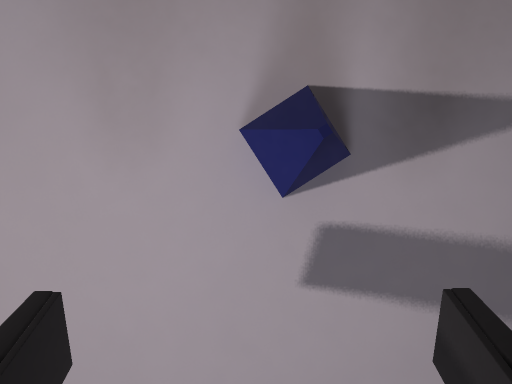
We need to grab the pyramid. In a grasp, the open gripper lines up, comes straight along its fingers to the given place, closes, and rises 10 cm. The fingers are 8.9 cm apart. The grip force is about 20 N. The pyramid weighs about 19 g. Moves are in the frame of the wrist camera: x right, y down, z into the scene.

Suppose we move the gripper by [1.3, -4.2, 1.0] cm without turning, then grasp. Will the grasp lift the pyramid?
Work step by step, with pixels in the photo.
Open fingertips: [131, 156] and [471, 155]
Their height above the table: 4.5 cm
Way in: clear.
The fingers overlap it by 2.3 cm from their tips.
Width at the pads: 1.5 cm
Once gripped, the pads press on it about 15° from head-on.
Weight: about 19 g
Center of mass: [300, 140]
The pads can hold that.
Answer: Yes
